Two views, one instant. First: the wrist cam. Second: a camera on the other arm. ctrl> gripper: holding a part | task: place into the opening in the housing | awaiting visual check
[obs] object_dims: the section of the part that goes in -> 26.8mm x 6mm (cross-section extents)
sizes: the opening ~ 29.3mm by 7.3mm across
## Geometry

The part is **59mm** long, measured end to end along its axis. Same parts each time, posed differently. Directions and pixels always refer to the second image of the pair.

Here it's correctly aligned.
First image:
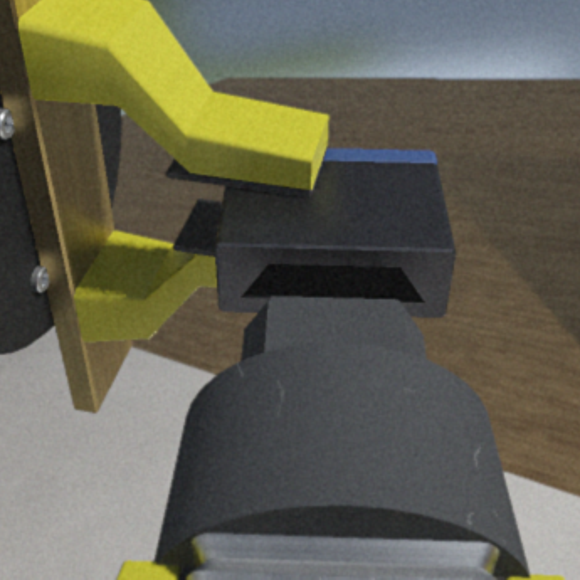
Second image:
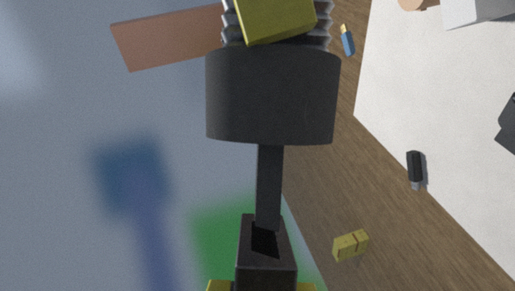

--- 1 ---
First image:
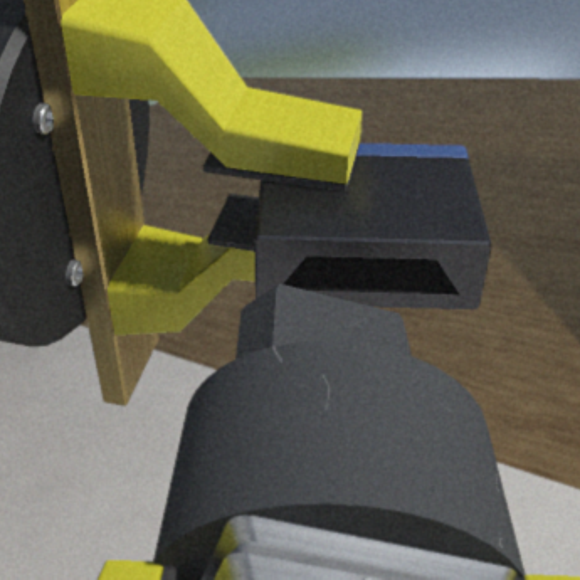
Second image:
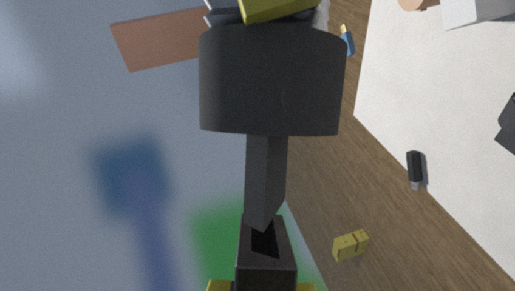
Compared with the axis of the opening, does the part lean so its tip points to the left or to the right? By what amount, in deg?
0.0°
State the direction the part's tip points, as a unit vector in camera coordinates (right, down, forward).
[-0.04, 0.99, 0.10]

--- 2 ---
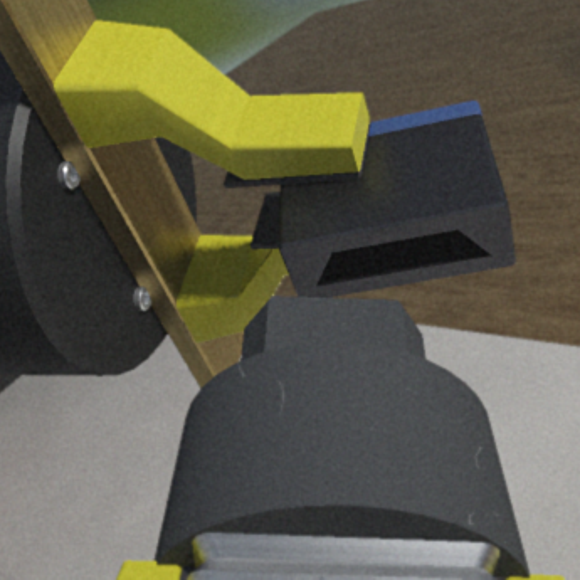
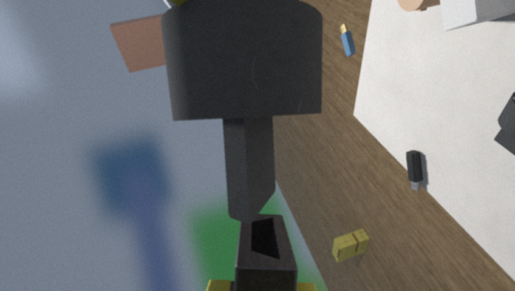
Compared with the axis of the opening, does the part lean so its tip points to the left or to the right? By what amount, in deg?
5.5° right
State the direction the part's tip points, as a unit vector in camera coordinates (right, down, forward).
[0.05, 0.99, 0.10]
